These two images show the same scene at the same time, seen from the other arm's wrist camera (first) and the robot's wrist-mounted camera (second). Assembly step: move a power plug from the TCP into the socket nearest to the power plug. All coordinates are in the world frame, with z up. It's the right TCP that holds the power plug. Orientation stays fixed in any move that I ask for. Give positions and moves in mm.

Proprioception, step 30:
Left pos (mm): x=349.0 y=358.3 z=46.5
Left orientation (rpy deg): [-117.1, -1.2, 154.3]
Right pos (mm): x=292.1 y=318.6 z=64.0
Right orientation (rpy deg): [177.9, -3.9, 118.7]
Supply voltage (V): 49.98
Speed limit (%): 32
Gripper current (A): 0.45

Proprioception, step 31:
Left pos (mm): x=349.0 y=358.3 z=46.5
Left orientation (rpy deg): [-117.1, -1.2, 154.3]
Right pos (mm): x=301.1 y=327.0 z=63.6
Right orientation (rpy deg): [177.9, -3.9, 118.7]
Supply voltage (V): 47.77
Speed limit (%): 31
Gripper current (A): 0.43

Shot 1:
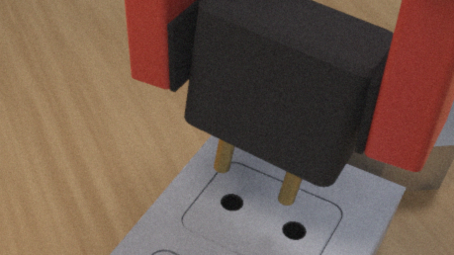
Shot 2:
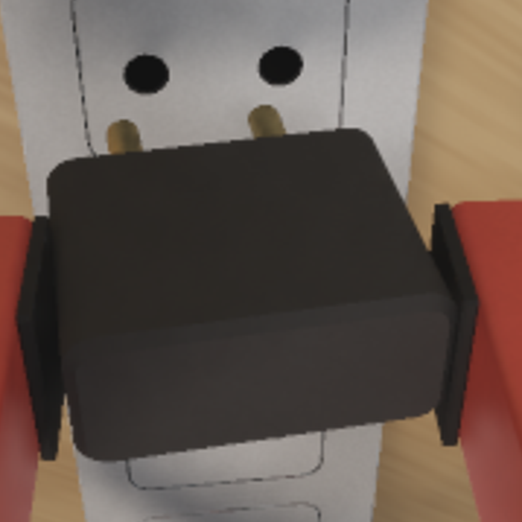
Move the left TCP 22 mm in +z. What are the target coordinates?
x=349.0 y=358.3 z=68.5

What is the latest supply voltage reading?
47.77 V

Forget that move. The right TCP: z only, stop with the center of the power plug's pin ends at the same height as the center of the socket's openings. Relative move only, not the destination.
x=0.0 y=0.0 z=-11.7
